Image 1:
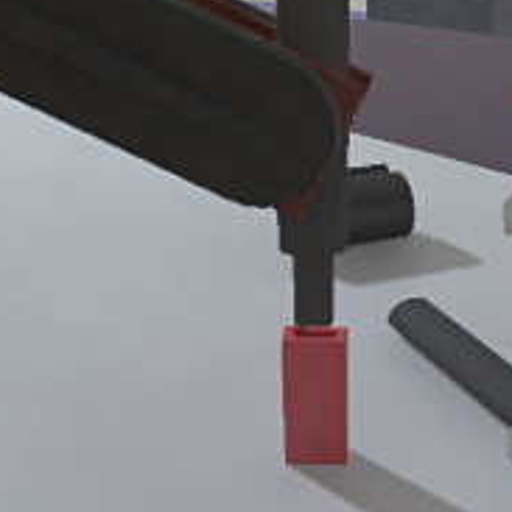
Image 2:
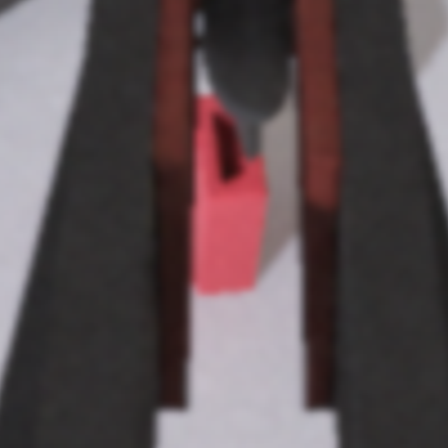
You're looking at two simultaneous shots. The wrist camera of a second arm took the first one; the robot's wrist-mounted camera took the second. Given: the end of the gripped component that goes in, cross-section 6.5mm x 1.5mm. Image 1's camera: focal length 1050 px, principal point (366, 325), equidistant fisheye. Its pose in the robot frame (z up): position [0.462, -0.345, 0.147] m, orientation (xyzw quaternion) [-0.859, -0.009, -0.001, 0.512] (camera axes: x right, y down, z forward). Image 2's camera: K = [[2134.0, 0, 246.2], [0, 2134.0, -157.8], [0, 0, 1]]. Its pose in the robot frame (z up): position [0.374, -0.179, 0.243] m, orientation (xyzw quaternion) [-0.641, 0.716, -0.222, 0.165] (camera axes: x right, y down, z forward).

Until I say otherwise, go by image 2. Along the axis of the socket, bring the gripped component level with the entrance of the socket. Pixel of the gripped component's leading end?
(245, 142)
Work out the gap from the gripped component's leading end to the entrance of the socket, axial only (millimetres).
2.3
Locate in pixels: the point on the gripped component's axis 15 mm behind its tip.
(246, 58)
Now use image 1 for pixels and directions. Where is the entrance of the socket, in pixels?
(314, 333)
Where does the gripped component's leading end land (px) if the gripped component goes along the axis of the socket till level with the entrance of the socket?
(314, 337)
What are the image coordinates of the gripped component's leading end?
(314, 325)
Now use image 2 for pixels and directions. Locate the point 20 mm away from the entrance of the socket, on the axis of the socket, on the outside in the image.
(239, 44)
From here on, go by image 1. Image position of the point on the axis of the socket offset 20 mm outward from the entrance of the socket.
(313, 220)
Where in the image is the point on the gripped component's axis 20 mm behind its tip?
(313, 207)
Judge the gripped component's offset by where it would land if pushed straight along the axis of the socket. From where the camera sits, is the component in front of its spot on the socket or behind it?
in front
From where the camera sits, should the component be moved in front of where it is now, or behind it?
behind
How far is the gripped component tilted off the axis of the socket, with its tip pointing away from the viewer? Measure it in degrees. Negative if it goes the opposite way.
-3
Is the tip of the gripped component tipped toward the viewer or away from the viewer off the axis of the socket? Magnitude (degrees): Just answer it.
3° toward
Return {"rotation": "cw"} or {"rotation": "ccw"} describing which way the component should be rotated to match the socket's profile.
{"rotation": "cw"}
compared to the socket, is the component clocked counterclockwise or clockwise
counterclockwise
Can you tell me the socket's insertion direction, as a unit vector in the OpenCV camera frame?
[-0.01, 0.88, 0.48]
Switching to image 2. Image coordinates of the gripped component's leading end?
(246, 131)
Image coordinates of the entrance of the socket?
(229, 143)
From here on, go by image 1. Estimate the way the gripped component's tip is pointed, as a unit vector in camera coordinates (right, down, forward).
[-0.01, 0.90, 0.43]
